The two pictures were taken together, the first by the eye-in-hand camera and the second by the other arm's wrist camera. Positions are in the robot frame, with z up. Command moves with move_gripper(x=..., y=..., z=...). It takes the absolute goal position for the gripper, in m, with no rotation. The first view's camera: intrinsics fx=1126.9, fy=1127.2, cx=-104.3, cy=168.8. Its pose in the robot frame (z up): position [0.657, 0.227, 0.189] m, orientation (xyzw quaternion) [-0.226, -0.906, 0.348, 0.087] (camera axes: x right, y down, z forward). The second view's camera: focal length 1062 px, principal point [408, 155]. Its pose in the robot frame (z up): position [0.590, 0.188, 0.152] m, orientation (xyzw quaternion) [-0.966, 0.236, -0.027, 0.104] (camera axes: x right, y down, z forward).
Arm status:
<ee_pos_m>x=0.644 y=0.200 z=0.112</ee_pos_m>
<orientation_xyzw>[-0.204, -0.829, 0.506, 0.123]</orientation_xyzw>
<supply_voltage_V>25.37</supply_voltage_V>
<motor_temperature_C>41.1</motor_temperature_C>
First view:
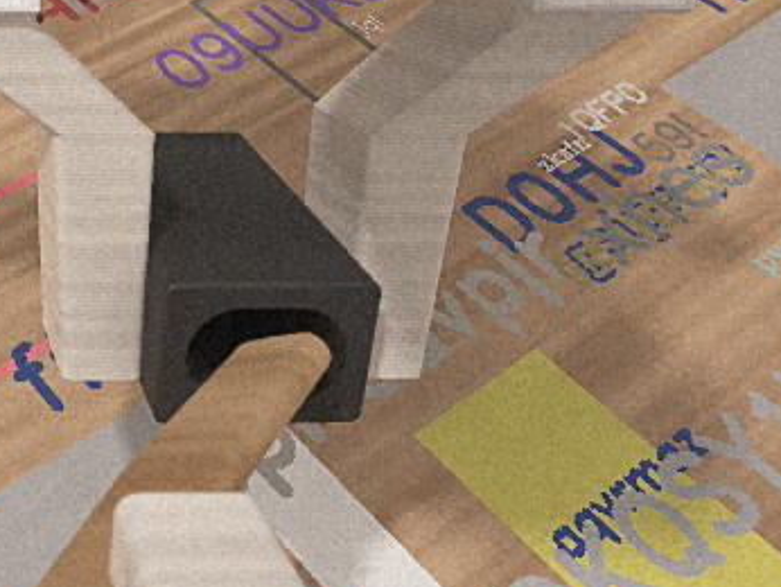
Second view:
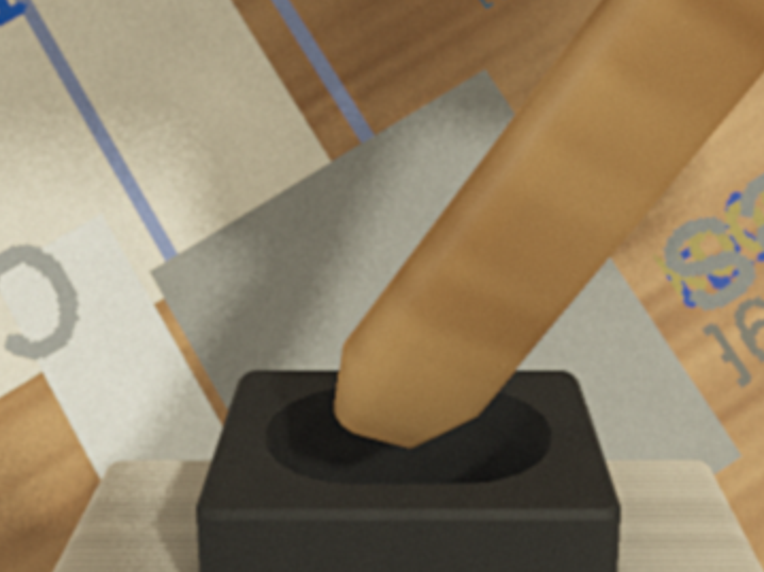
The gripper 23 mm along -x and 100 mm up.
move_gripper(x=0.621, y=0.200, z=0.212)
